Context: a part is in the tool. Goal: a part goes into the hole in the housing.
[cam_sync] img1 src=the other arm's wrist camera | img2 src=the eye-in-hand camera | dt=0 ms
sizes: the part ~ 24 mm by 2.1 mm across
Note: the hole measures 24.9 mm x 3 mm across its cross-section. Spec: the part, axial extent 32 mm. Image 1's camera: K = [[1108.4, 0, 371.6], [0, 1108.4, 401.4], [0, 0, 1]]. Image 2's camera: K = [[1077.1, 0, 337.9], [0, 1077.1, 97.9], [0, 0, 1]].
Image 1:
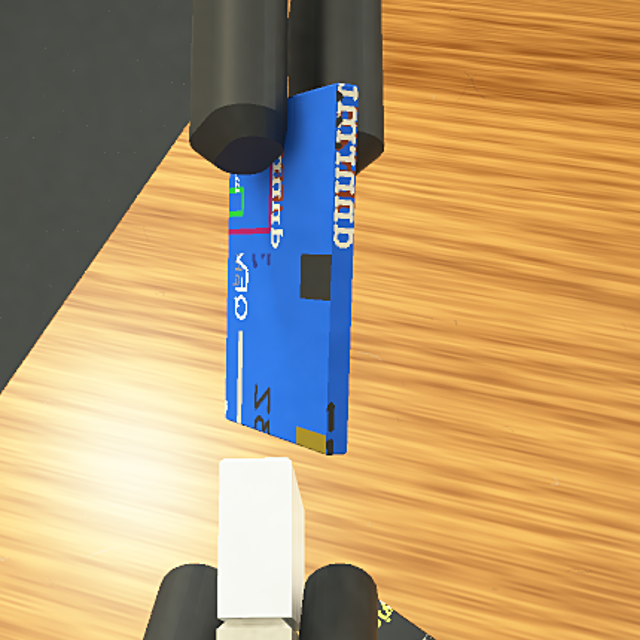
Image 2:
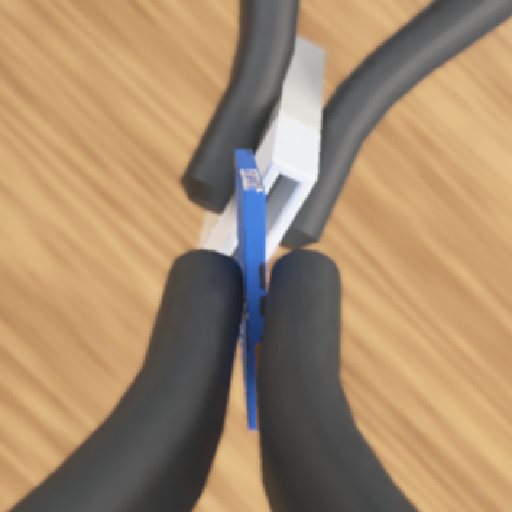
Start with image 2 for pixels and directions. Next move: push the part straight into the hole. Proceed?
No. Tilt the part's back end 4.0 deg left and 20.8 deg to the far side, pivoting on its leading end. Turn it 27.9 deg clockwise, as seen from its back end. Shift the part 4 mm to the far side. Then guide it straight in.
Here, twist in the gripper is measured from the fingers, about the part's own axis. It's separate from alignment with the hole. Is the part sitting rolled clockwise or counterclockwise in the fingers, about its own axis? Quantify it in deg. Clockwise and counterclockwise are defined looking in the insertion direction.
counterclockwise, 0.6 deg
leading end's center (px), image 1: (280, 435)
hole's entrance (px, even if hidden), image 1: (267, 485)
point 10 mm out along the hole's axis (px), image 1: (267, 388)
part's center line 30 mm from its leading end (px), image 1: (288, 121)
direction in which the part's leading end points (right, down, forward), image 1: [-0.03, 0.99, 0.12]
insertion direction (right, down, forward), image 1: [0.02, 0.97, -0.25]
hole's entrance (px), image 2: (245, 252)
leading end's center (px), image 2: (245, 243)
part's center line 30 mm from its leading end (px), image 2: (255, 305)
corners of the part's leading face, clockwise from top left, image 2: (234, 149), (251, 149), (255, 335), (238, 336)
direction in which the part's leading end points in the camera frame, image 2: [-0.12, -0.07, 0.99]
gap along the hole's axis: 4 mm
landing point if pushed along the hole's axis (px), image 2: (248, 225)
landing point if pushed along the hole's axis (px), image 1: (280, 478)
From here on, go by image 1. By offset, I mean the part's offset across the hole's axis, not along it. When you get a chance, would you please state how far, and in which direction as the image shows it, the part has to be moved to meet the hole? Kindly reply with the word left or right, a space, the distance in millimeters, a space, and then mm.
left 1 mm
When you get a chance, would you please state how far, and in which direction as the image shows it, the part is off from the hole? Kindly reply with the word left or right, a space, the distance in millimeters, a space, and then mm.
right 1 mm
